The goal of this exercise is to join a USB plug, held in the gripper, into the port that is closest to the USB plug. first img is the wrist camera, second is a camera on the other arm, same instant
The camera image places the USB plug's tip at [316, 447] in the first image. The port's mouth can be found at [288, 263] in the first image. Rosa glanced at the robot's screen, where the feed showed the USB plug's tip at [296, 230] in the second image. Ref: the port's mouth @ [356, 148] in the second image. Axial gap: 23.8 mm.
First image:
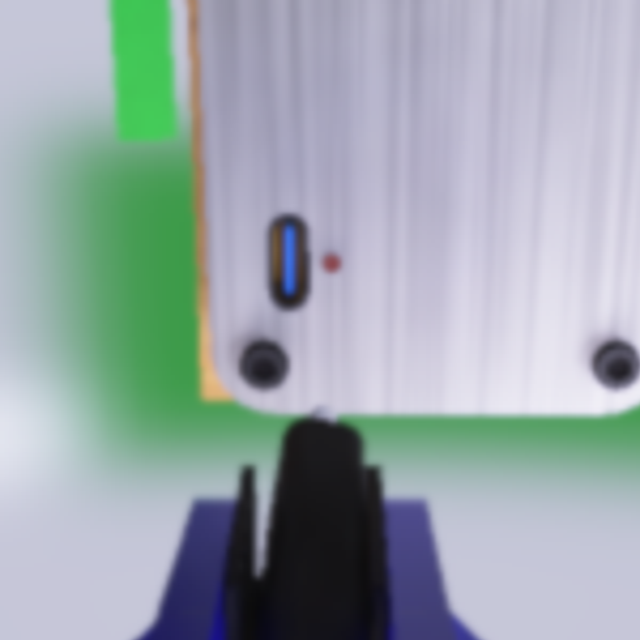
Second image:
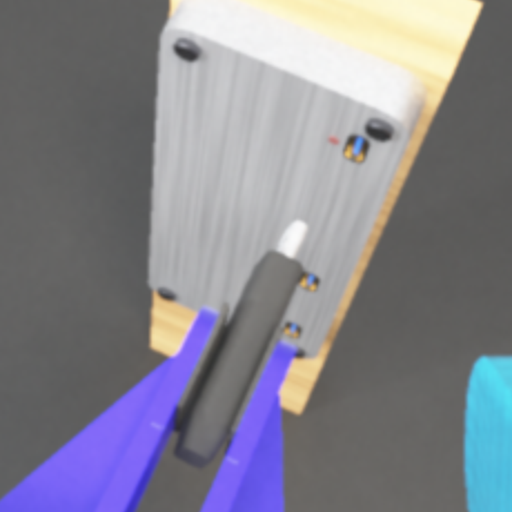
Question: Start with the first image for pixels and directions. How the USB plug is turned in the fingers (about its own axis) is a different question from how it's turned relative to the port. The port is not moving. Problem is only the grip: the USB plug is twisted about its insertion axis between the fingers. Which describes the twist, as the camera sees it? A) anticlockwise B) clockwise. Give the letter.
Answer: B
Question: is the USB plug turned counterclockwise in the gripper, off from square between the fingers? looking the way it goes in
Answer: no
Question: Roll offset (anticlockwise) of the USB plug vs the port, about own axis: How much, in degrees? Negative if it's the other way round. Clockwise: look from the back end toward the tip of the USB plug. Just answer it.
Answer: -11
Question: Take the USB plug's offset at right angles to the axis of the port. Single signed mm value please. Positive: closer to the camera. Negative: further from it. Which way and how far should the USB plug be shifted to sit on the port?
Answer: 9.5
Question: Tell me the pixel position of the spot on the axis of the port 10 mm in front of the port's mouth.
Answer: [285, 292]
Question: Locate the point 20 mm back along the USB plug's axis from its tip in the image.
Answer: [312, 556]
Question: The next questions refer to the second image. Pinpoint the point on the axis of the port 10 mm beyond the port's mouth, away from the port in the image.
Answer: [335, 194]
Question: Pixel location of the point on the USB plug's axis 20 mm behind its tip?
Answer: [248, 335]
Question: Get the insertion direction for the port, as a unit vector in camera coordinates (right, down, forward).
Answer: [0.41, -0.81, 0.42]
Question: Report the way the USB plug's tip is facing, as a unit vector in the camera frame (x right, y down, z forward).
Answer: [0.41, -0.81, 0.42]
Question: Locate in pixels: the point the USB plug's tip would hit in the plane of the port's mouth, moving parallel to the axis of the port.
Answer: [348, 116]
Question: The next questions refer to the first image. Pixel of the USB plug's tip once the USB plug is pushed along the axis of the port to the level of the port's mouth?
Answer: [320, 355]
